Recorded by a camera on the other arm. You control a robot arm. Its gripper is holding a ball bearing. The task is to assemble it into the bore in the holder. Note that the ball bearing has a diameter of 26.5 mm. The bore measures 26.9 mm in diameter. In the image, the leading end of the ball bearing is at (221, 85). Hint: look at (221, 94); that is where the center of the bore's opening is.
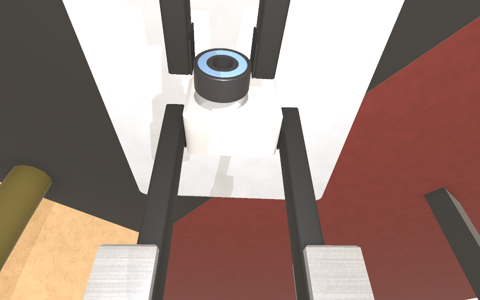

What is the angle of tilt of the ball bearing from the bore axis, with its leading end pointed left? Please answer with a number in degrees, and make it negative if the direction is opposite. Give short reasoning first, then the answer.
Leading end at (221, 85)
10 mm back along its center line: (222, 67)
If it were straight, that would be at (221, 66)
The difference has a component of 0.7 px right
At about 2.19 px/mm, that's 0.7 / 2.19 = 0.3 mm
Its back end leans asin(0.3 / 10) = 2° that way, so its leading end points left
Answer: 2
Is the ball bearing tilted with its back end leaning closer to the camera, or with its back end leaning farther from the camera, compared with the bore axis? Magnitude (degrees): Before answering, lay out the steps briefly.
If it were straight, the ball bearing would be seen about 57° from end-on
It's seen about 54° from end-on
Its back end leans 57 - 54 = 3° closer to the camera, so its leading end points farther from the camera
Answer: closer, 3°
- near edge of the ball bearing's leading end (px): (221, 103)
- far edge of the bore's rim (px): (221, 79)
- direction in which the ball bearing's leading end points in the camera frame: [-0.08, 0.66, 0.75]
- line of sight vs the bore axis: 55°
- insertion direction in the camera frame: [-0.05, 0.69, 0.72]
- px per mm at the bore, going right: 2.0
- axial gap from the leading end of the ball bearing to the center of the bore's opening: 5.6 mm
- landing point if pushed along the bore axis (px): (221, 95)
